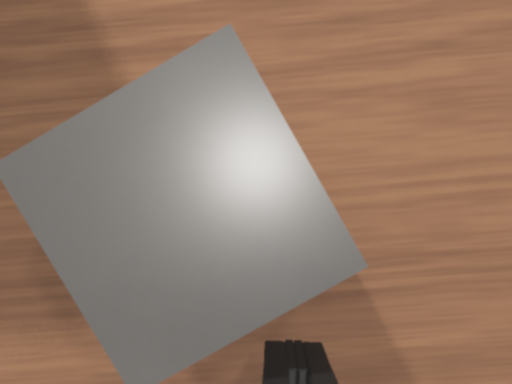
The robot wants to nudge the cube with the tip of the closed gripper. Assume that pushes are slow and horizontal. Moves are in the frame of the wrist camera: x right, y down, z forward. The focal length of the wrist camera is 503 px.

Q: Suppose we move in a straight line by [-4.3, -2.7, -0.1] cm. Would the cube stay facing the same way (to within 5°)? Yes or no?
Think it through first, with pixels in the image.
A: The push goes from [292, 349] to [149, 260].
In the image, it goes mostly left.
The center of mass is at [198, 202]. Projected to the push's height, it's at [204, 198].
The push's line passes below the center of mass.
Pushing left, below the center of mass, turns it clockwise.
Answer: No
